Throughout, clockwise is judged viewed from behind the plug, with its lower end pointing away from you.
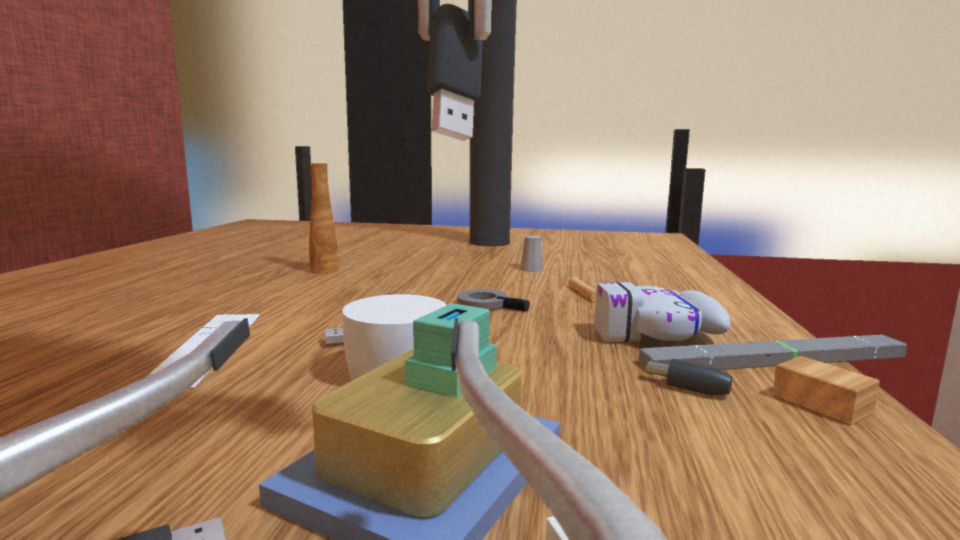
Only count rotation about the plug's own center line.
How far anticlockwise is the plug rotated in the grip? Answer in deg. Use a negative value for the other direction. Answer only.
-29

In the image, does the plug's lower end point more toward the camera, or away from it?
toward

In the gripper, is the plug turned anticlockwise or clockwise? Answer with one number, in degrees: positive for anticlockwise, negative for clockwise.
-29
